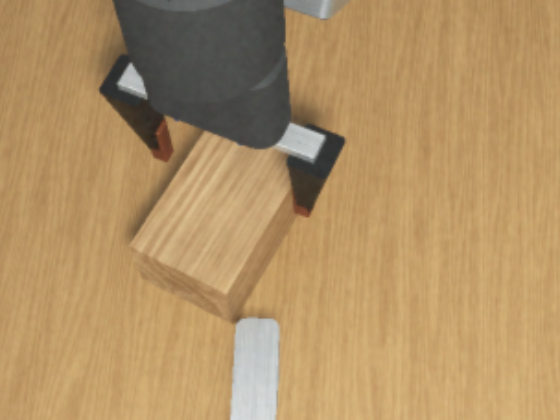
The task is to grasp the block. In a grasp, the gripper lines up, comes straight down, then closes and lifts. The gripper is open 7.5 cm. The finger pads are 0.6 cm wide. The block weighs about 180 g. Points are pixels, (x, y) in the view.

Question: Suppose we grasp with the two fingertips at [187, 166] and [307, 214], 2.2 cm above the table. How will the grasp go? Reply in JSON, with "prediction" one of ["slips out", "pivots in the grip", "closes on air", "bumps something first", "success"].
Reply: {"prediction": "success"}
